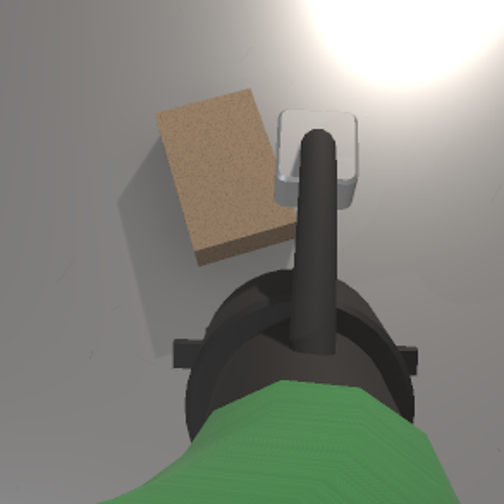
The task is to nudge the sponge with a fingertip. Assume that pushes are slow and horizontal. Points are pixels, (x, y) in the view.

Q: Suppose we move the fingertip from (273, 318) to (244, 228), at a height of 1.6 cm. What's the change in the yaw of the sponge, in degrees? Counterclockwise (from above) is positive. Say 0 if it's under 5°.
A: 0
